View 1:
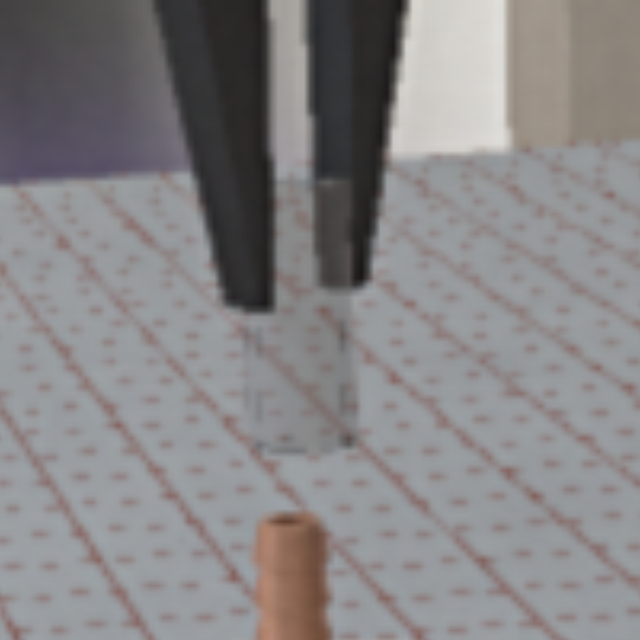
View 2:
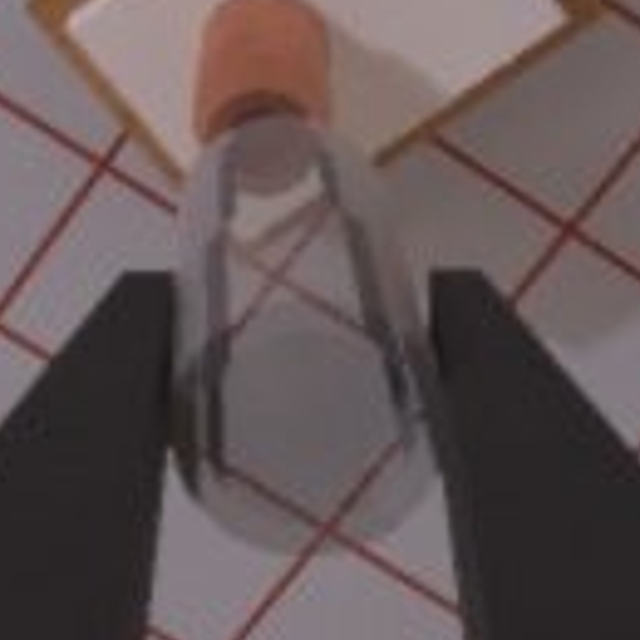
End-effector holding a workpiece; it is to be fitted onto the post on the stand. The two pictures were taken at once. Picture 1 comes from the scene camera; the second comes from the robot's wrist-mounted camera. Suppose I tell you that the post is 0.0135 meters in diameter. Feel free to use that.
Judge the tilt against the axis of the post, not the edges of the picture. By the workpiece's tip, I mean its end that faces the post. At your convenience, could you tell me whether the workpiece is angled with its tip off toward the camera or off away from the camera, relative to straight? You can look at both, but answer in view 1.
Toward
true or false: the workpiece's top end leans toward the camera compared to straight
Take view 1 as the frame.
false
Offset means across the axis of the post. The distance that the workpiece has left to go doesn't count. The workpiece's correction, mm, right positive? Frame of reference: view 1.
-2.8 mm
